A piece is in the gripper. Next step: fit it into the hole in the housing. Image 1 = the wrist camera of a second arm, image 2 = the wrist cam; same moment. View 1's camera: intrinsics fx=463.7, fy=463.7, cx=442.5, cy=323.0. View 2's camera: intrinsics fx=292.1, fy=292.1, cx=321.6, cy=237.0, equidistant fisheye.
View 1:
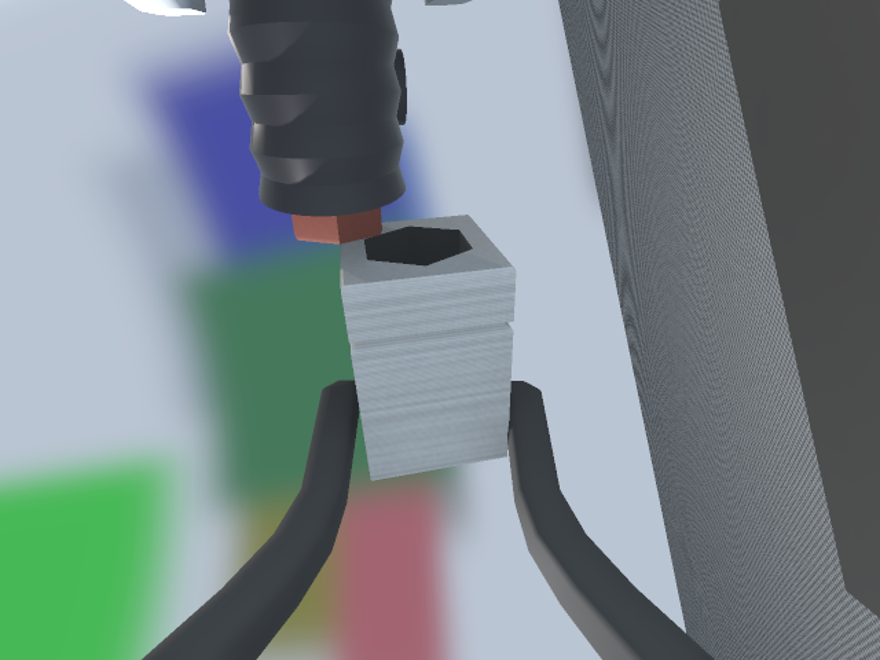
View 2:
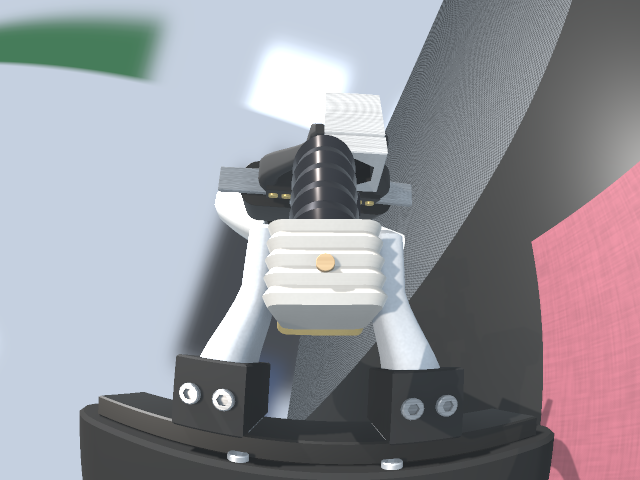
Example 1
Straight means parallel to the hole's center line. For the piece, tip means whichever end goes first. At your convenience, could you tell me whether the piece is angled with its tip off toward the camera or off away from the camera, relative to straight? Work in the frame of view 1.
Toward
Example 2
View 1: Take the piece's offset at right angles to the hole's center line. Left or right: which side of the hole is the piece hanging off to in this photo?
left
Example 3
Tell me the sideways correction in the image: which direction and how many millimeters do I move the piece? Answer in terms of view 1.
Right, 11 mm
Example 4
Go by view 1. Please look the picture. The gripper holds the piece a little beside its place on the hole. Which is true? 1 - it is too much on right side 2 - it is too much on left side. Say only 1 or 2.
2
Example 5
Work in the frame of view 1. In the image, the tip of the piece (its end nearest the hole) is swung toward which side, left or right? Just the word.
left
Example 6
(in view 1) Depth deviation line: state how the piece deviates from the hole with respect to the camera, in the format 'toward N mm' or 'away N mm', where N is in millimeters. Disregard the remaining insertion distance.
away 7 mm
